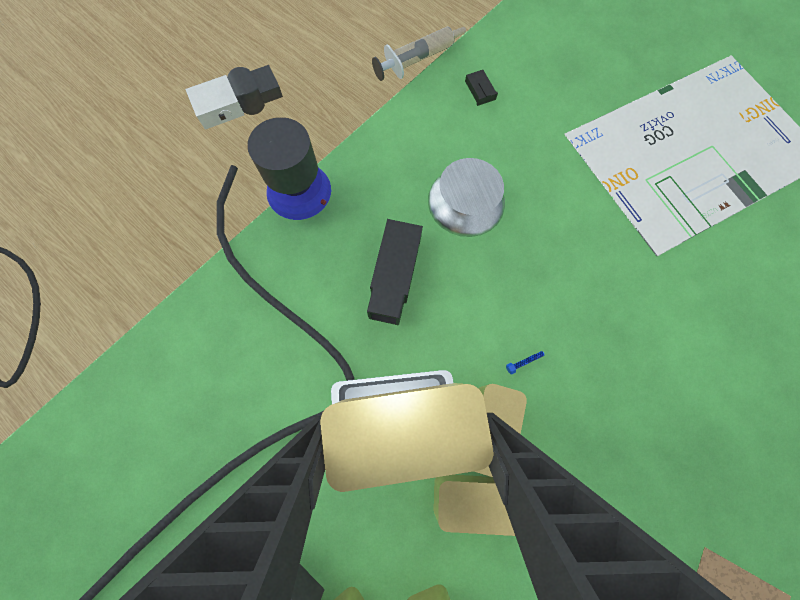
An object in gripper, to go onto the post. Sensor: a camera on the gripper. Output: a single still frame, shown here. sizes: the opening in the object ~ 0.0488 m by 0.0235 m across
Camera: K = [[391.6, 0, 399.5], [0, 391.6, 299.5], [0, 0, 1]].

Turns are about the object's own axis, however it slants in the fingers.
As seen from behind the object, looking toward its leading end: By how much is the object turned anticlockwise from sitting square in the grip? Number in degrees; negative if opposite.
7.2
